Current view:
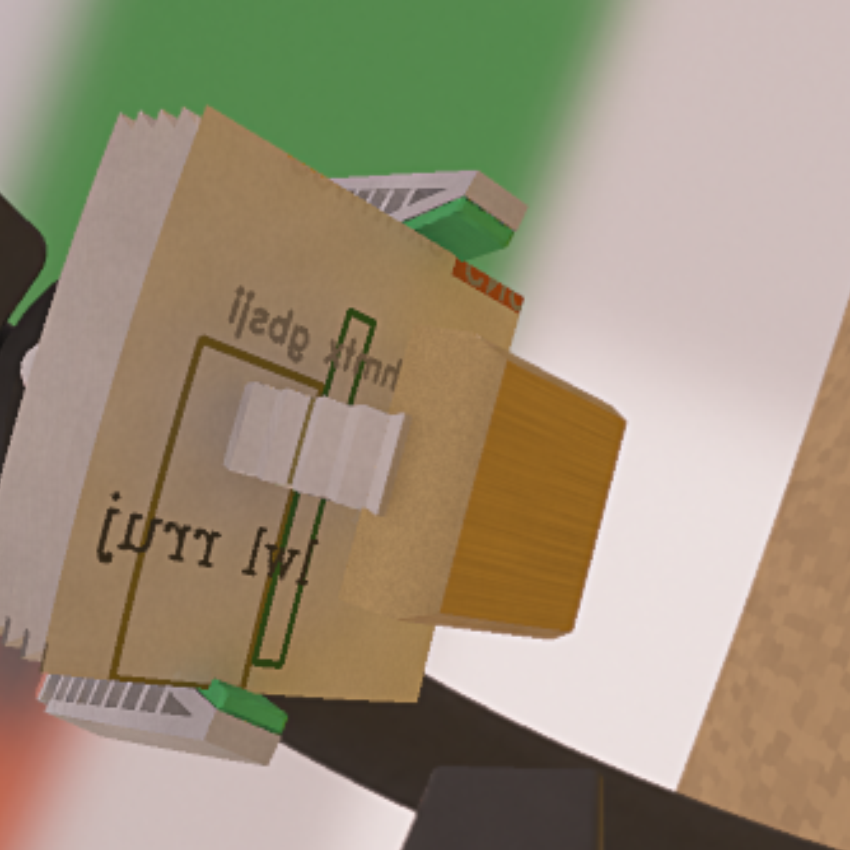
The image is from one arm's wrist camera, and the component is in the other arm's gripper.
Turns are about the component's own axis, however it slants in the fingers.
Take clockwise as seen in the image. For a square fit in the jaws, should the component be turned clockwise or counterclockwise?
Clockwise
